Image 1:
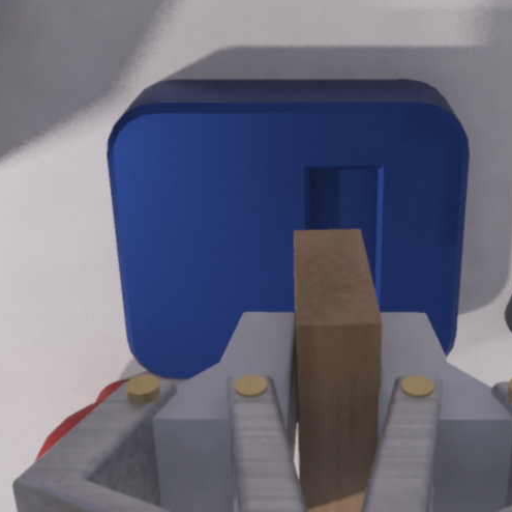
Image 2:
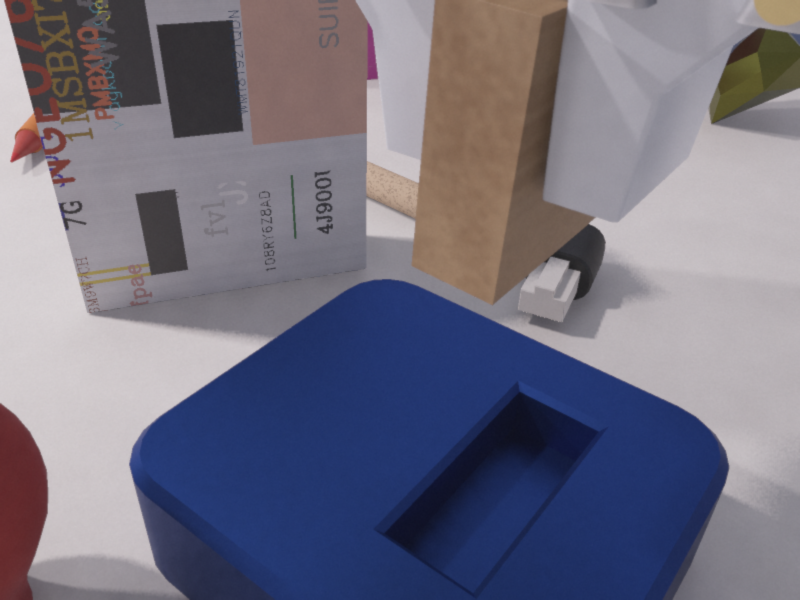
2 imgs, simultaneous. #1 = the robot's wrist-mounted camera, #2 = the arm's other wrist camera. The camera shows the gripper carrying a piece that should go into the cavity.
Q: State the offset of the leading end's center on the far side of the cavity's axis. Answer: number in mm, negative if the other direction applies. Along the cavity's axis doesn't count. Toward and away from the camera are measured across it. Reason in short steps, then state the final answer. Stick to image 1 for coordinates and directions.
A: Image 1: leading end at (327, 317), cavity at (343, 249)
Image 2: leading end at (525, 228), cavity at (500, 473)
Let g be the gap along the axis, d the offset away from image 1's camera, and s the offset to the right in image 1
s ≈ -4.4 mm
In image 1 it looks 12.5 mm out along the axis: 0.43 g + 0.9 d + 0.02 s = 12.5
In image 2 it looks 33.2 mm out along the axis: 0.67 g - 0.7 d - 0.27 s = 33.2
Solving: g = 41.6 mm, d = -5.9 mm
Answer: -5.9
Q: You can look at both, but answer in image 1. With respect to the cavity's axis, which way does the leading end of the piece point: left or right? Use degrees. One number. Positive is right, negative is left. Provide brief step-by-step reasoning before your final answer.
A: Leading end at (327, 317)
30 mm back along its center line: (337, 416)
If it were straight, that would be at (331, 417)
The difference has a component of 6.7 px right
At about 6.5 px/mm, that's 6.7 / 6.5 = 1.0 mm
Its tail end leans asin(1.0 / 30) = 2° that way, so its leading end points left
Answer: -2
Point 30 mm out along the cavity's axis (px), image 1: (349, 312)
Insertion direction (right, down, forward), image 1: [-0.04, -0.37, 0.93]
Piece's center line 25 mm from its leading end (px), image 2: (559, 47)
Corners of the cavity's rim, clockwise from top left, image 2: (520, 386), (600, 426), (473, 588), (384, 528)
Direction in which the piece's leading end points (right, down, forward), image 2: [-0.06, 0.80, 0.60]
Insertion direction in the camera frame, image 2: [-0.03, 0.81, 0.59]
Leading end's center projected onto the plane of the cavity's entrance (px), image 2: (493, 439)
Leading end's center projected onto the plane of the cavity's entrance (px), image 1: (323, 228)
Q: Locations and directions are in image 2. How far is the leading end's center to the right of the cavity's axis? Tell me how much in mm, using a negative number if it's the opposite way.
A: -1.9
